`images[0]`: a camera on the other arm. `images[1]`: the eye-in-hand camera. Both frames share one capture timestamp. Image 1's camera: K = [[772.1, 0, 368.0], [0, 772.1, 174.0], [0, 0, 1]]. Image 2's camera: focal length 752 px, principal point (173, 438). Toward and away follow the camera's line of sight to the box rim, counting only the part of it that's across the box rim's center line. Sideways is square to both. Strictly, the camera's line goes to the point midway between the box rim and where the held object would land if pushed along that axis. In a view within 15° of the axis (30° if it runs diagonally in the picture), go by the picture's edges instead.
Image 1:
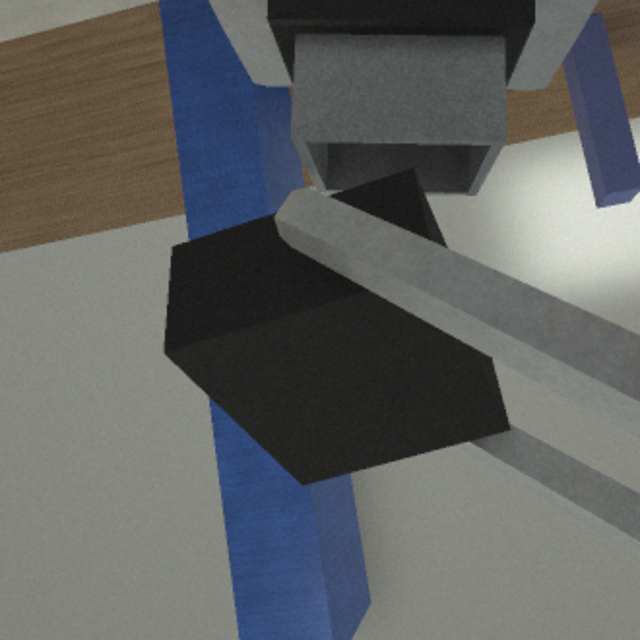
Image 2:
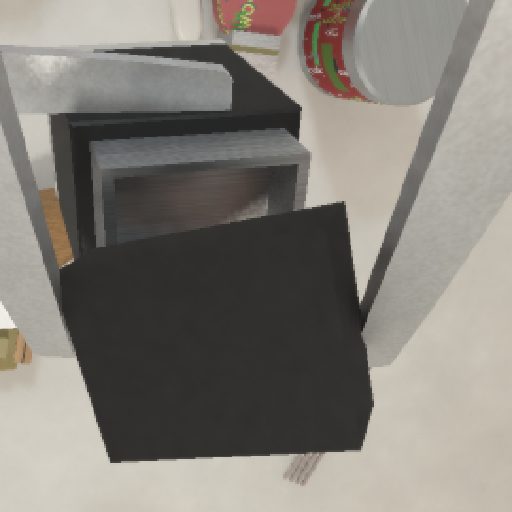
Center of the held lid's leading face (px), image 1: (346, 295)
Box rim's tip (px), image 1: (397, 170)
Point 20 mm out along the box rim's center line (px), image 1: (394, 301)
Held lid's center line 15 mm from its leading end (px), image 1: (356, 384)
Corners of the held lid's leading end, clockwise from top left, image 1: (172, 244), (413, 166), (486, 335), (296, 390)
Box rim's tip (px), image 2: (206, 237)
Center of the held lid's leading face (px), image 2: (233, 324)
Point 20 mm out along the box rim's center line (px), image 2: (236, 287)
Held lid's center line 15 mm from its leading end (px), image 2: (206, 356)
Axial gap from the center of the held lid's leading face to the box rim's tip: 19 mm
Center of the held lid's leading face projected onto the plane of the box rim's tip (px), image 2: (205, 273)
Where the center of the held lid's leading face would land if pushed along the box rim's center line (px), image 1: (350, 170)

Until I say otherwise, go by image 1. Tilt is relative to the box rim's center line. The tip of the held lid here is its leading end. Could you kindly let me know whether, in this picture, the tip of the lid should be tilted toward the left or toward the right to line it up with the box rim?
The tip should be tilted toward the right.

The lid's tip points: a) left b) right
a

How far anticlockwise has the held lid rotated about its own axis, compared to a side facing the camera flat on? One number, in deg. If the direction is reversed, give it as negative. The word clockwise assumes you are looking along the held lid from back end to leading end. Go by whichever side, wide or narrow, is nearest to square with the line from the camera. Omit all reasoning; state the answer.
+15.9

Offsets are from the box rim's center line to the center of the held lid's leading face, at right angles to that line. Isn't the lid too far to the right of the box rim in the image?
No

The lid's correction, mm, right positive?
7 mm

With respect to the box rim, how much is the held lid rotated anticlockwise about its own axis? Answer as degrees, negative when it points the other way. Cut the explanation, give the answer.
+15.4

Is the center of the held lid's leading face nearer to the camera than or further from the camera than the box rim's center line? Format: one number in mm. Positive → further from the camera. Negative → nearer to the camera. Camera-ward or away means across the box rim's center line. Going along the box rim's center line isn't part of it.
0

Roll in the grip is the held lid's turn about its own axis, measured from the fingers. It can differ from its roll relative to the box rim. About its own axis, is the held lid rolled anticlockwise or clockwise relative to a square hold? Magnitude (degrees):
Anticlockwise, 15.4 degrees

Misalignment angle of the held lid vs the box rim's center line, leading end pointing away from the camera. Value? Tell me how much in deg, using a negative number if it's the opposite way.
+32.8

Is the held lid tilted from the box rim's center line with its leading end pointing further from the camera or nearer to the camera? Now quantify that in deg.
Further, 32.8 degrees
